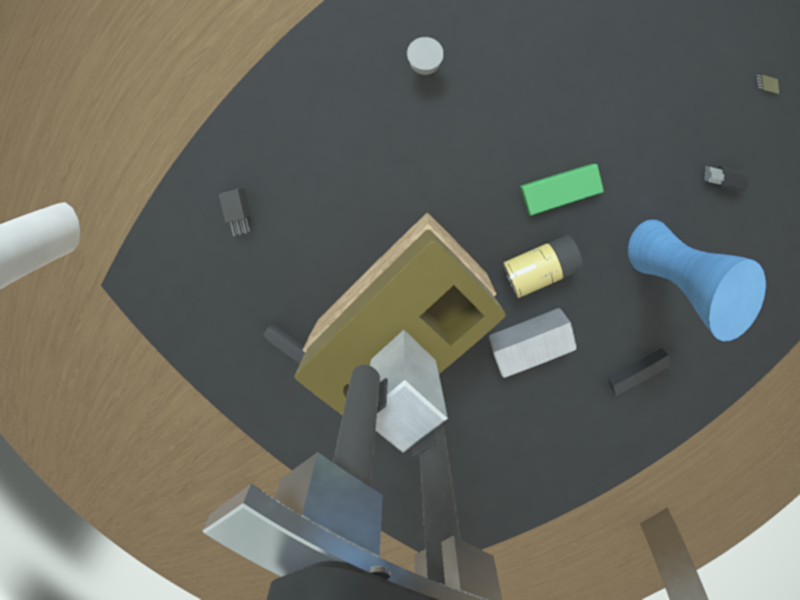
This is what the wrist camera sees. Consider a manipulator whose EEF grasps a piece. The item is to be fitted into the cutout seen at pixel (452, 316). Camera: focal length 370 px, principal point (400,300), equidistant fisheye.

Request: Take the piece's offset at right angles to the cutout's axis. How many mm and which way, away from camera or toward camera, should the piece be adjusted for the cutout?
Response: 19 mm toward the camera.
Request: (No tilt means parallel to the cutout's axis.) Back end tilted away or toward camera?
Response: toward
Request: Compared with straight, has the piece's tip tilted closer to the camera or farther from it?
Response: Farther from the camera.
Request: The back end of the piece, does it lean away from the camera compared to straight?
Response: No
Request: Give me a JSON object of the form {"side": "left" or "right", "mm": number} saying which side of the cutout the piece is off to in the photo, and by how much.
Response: {"side": "left", "mm": 29}
